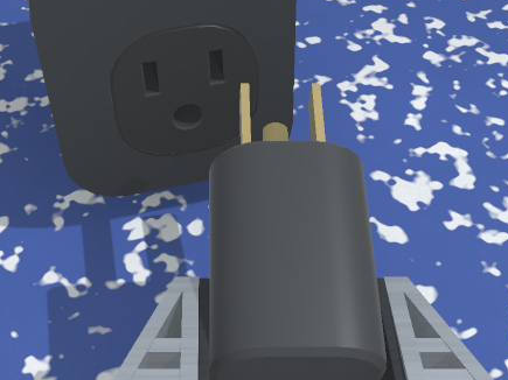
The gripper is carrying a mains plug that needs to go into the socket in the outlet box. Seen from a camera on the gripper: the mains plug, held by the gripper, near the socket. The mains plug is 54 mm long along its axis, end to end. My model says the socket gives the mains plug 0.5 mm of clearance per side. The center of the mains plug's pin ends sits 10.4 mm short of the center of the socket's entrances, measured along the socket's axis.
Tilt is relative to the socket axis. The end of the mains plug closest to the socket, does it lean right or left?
It leans right.
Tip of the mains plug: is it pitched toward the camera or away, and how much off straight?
Toward, 9.4°
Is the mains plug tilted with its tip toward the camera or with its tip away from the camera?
It's tilted 9.4° with its tip toward the camera.
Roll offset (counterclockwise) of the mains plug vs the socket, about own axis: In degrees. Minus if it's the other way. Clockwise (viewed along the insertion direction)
-1.5
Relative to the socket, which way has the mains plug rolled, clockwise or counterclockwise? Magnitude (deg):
clockwise, 1.5 degrees
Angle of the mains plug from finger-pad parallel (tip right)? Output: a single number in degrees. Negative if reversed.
0.0
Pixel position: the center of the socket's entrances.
(186, 94)
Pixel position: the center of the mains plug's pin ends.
(277, 109)
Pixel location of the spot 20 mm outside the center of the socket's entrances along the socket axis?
(208, 162)
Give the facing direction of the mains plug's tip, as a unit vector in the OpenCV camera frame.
[0.00, -0.84, 0.55]
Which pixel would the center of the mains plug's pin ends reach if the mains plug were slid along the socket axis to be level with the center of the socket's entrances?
(262, 76)
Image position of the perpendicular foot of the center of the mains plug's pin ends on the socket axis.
(197, 128)
